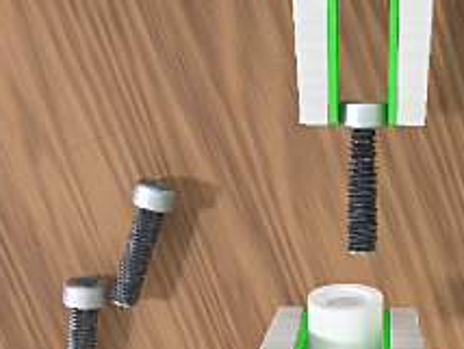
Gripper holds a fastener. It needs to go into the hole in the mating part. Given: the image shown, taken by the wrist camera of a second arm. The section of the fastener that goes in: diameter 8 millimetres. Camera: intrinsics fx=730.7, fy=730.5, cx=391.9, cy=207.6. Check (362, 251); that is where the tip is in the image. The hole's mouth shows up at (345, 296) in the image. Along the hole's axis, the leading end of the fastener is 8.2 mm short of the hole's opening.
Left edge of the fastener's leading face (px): (346, 251)
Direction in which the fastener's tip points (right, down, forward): [-0.01, 1.00, 0.10]
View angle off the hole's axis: 68.4°
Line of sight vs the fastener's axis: 81.0°
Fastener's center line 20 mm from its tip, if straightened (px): (362, 173)
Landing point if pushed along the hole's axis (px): (362, 282)

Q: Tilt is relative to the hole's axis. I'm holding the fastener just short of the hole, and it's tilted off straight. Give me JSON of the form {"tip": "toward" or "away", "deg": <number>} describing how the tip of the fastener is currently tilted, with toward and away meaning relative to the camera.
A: {"tip": "toward", "deg": 9.1}

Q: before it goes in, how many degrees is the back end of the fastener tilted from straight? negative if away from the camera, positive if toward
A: -9.1°

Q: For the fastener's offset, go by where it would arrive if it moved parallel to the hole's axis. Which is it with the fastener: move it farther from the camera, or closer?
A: Move it closer to the camera, 10.0 mm.

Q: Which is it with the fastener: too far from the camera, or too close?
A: Too far from the camera, 10.0 mm.
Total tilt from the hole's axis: 9.1°
